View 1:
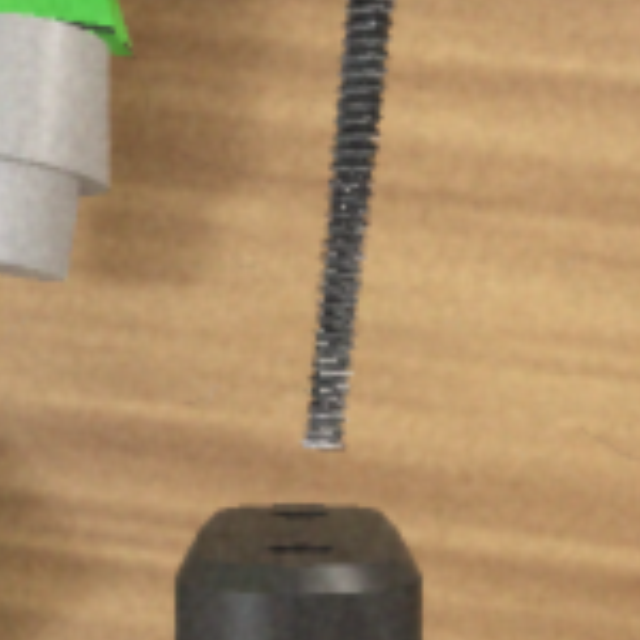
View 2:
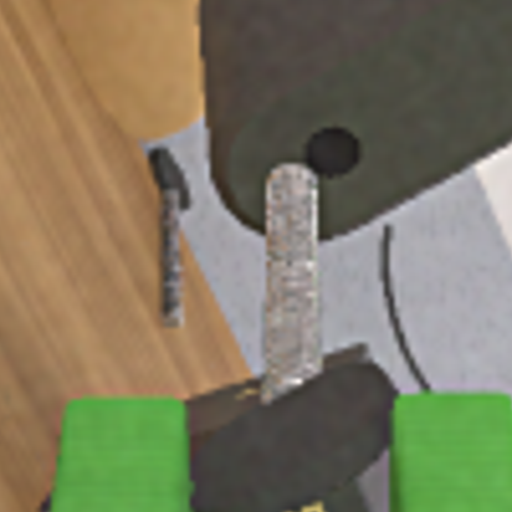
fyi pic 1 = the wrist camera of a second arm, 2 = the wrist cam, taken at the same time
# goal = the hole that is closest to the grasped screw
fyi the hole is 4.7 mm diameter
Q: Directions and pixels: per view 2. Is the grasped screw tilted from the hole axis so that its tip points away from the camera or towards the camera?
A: Away
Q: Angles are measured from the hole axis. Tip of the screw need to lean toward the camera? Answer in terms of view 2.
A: Yes
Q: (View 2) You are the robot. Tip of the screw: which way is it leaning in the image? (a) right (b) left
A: a
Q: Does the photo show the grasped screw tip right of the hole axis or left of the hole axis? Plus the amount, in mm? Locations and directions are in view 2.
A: Left, 3.7 mm
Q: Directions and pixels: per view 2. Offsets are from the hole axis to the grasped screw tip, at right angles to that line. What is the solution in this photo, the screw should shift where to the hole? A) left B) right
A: B
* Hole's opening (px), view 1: (300, 514)
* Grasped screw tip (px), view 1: (322, 448)
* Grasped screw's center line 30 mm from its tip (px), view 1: (364, 56)
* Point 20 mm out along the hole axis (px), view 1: (300, 254)
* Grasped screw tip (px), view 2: (291, 185)
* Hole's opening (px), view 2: (332, 152)
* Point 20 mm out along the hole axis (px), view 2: (355, 282)
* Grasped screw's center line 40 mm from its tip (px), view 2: (292, 452)
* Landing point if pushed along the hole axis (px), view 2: (287, 154)
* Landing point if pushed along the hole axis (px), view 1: (322, 510)
